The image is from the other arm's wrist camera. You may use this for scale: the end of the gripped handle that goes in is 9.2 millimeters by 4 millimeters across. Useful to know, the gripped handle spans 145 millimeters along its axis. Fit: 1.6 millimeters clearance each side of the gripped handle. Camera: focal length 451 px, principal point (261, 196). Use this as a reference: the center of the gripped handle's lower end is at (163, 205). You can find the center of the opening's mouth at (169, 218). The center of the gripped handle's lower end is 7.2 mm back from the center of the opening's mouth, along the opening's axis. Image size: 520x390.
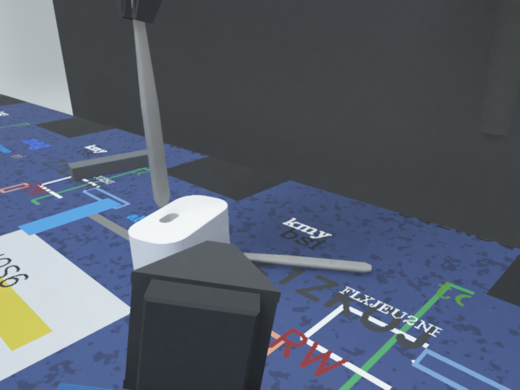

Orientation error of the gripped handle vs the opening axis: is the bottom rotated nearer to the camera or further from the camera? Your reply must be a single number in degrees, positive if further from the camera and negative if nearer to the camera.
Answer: -6

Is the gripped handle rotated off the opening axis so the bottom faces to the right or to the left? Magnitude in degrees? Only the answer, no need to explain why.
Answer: right, 1°

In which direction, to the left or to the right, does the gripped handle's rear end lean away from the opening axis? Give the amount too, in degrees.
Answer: left, 1°

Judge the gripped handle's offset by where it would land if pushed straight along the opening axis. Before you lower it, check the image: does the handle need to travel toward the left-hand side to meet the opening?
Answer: No

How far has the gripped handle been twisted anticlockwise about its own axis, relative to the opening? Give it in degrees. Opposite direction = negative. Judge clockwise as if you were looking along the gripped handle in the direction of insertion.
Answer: -15

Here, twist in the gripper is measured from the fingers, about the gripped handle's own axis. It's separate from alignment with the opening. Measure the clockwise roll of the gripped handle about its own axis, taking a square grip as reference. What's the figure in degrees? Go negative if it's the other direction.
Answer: -8

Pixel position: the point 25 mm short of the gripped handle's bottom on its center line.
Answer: (156, 158)

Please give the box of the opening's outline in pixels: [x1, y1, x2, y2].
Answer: [158, 213, 179, 223]

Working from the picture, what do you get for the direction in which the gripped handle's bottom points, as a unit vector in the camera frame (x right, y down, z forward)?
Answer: [0.06, 0.95, 0.29]

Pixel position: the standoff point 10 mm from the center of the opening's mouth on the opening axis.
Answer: (167, 200)

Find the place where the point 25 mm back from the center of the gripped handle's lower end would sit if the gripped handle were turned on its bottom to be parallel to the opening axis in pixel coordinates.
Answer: (157, 159)

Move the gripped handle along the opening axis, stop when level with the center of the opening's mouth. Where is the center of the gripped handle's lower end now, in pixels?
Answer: (164, 218)
